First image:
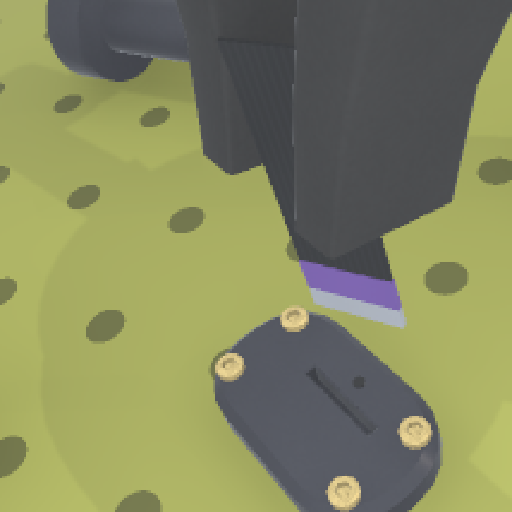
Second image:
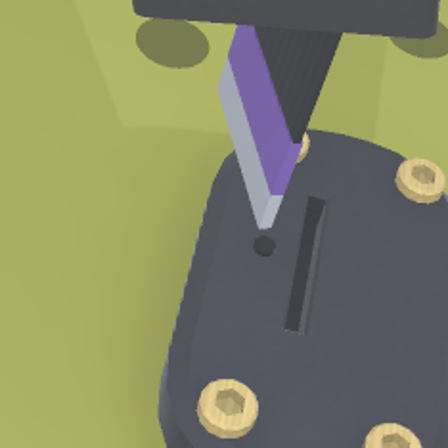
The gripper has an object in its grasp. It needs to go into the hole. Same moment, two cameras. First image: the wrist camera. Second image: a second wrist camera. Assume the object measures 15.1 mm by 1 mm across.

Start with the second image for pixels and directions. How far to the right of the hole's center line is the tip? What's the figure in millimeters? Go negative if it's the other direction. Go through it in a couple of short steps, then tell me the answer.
Tip at [242, 155], hole at [307, 259]
Gap along the axis ≈ 11.9 mm
Pushed straight in, it lands at [213, 249]
Its miss has a component of 92.3 px left
Scale that way ≈ 11.44 px/mm
Offset = 92.3 / 11.44 = 8.1 mm
=> -8.1
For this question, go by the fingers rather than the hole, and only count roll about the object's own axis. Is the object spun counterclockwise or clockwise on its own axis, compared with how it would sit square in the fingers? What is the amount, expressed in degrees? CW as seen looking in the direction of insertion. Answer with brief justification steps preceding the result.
Across its tip, its midline runs from [236, 155] to [248, 155]
Square in the fingers, that would run from [236, 153] to [248, 157]
So it's rolled about 24° counterclockwise
=> Counterclockwise, 24 deg
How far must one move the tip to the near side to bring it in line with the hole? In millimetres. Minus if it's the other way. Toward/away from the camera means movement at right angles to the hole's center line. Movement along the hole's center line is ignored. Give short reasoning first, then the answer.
The second image: tip at [242, 155], hole at [307, 259]
The first image: tip at [359, 313], hole at [339, 398]
Let g be the gap along the axis, d the offset away from the second image's camera, and s the offset to the right in the second image
s ≈ -8.1 mm
In the second image it looks 5.9 mm out along the axis: 0.68 g + 0.74 d + 0.03 s = 5.9
In the first image it looks 10.7 mm out along the axis: 0.58 g - 0.78 d - 0.23 s = 10.7
Solving: g = 11.8 mm, d = -2.5 mm
=> -2.5
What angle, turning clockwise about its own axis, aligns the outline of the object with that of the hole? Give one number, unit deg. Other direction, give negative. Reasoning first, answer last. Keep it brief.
Across its tip, its midline runs from [236, 155] to [248, 155]
Matched to the hole, that would run from [236, 153] to [248, 157]
So it's rolled about 24° counterclockwise
=> +24
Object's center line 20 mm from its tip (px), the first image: [328, 219]
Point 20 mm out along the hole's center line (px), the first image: [311, 318]
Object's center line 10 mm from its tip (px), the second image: [272, 70]
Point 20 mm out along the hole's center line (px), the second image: [367, 99]
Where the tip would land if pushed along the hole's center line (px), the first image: [372, 360]
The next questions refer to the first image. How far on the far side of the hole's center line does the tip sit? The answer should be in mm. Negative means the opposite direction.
+5.0
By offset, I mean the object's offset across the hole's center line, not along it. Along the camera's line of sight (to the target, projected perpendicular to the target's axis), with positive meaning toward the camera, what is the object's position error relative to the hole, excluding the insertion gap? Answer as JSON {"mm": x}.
{"mm": -5.0}
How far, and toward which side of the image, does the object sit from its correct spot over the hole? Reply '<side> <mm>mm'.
right 6.8mm
